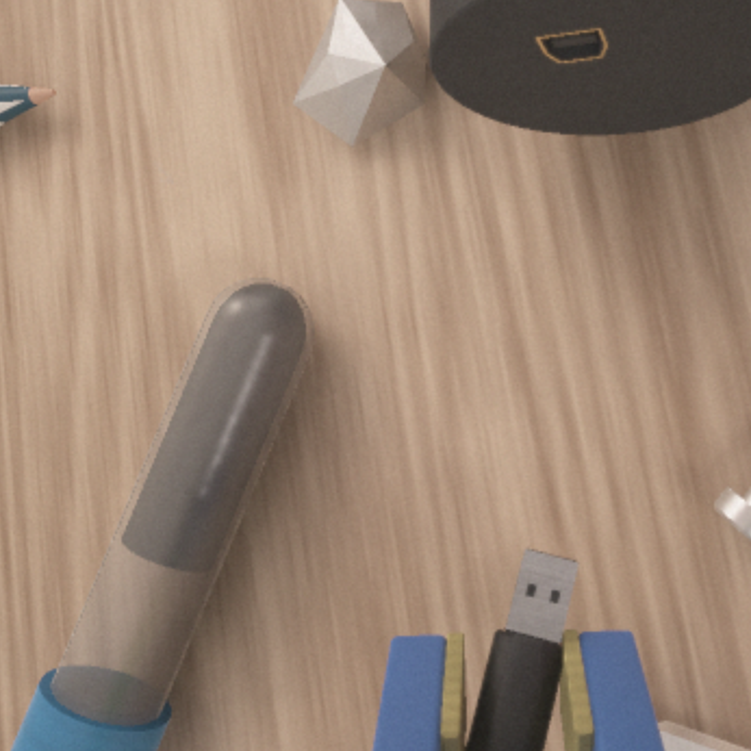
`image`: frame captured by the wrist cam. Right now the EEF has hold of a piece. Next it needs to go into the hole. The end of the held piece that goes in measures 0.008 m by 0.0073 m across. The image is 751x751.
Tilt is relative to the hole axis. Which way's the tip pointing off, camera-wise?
Away from the camera.
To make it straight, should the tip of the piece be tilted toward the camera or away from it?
The tip should be tilted 9° toward the camera.
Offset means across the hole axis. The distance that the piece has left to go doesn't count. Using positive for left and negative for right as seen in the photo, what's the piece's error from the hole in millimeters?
+4.1 mm
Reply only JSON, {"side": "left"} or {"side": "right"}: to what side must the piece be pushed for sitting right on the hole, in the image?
{"side": "right"}
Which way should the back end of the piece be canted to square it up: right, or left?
It should be canted right.
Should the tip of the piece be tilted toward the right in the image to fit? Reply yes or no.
no
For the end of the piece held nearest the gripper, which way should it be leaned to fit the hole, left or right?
right
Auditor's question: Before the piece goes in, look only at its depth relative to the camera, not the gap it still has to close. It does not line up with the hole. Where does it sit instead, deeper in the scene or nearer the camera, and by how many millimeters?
Deeper in the scene, 15.7 mm
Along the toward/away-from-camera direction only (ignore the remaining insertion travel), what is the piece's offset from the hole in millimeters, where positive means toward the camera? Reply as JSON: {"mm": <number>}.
{"mm": -15.7}
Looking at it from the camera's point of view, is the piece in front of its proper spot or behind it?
behind
